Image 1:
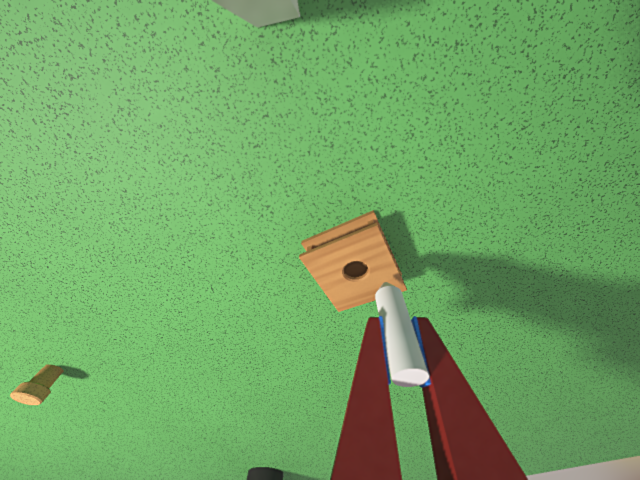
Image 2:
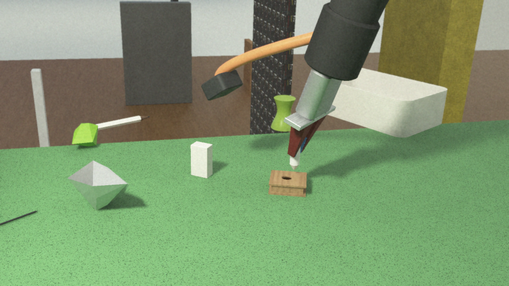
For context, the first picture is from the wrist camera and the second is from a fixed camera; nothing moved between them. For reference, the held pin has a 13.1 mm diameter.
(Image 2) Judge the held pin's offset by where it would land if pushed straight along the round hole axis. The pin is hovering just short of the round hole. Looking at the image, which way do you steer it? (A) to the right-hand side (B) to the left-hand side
B

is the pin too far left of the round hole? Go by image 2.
no

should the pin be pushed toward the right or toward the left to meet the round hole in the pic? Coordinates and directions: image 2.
toward the left

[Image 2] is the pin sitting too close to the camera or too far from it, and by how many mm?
too far from the camera, 12.1 mm

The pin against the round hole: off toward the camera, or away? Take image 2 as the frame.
away

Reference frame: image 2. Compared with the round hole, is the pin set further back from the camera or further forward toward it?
Further back
